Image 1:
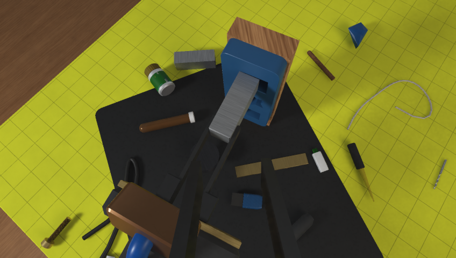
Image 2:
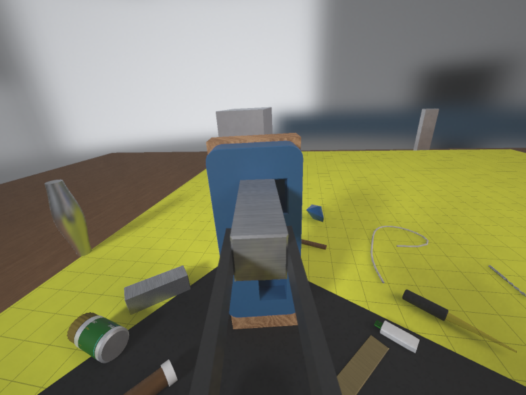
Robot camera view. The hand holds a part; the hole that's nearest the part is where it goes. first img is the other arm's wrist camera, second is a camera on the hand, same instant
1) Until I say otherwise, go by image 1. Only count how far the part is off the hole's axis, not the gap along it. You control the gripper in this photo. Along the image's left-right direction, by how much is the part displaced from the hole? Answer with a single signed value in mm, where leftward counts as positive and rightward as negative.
+8.3 mm
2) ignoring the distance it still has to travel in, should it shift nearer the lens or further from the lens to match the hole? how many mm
further from the lens, 1.5 mm
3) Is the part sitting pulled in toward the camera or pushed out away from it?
Pulled in toward the camera, 1.5 mm.
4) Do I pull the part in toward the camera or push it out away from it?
Push it out away from the camera, 1.5 mm.
